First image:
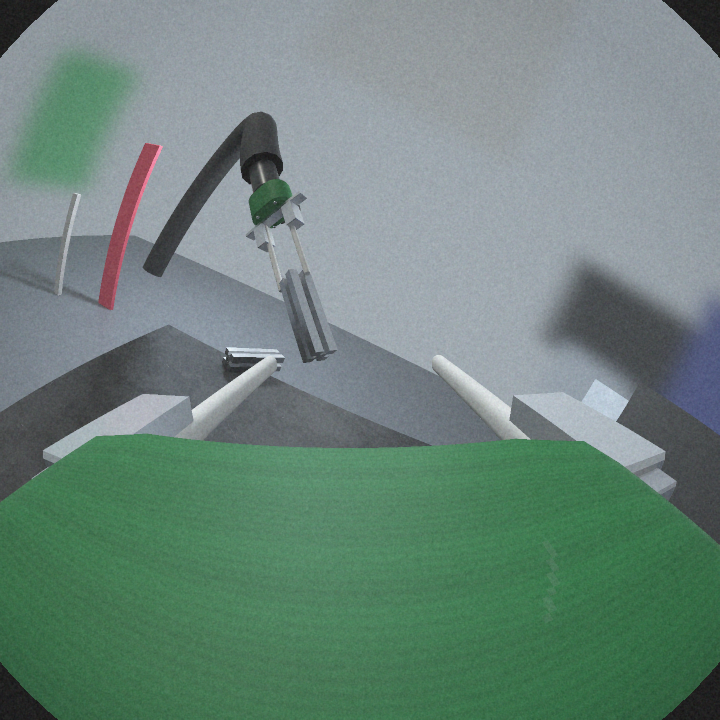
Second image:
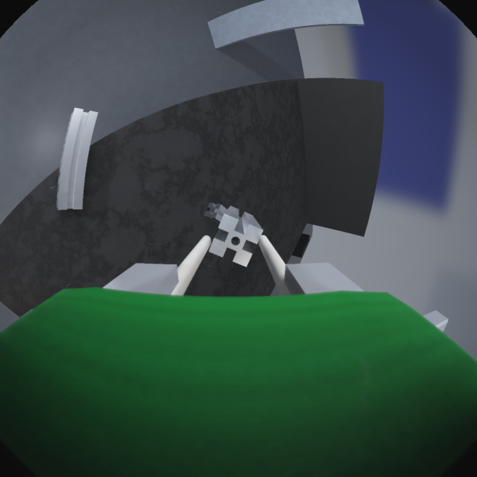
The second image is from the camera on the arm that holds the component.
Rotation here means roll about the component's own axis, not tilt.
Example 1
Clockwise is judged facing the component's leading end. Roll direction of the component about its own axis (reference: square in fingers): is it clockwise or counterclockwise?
counterclockwise
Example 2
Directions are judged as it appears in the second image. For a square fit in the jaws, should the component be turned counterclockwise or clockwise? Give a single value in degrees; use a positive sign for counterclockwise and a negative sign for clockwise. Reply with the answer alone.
23
